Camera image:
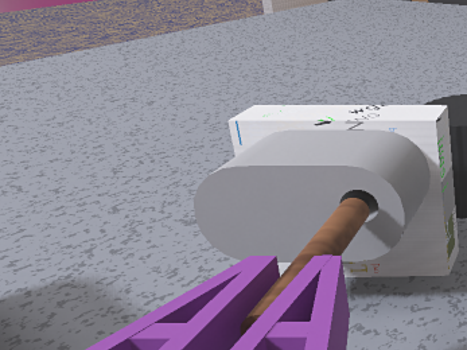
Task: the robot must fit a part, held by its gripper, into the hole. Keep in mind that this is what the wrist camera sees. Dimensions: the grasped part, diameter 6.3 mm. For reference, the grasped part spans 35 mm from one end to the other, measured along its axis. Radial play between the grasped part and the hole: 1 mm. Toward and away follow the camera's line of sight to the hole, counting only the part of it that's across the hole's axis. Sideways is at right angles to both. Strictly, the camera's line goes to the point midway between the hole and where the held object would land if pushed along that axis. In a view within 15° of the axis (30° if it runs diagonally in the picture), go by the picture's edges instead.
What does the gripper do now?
It's lined up and straight, so guide it straight in.
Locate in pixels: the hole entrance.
(359, 206)
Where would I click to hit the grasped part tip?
(354, 210)
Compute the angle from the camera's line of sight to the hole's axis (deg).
37
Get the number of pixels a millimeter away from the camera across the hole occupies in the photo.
4.1
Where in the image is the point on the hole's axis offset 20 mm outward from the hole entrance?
(313, 263)
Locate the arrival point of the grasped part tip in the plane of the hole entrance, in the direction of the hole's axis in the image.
(359, 204)
